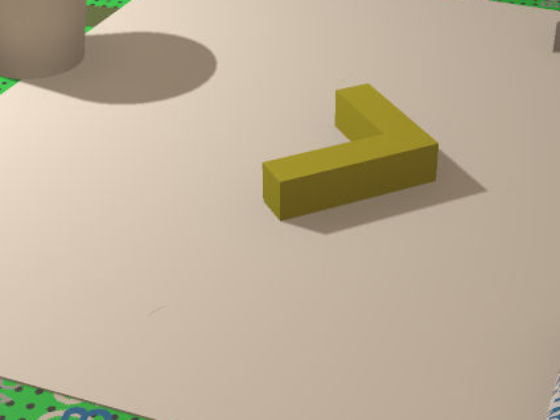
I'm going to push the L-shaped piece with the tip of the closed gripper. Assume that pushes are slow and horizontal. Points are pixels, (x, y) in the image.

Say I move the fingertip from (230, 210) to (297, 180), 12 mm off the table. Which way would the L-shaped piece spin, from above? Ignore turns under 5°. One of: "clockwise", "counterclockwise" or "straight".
straight

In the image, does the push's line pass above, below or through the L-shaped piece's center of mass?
Through it
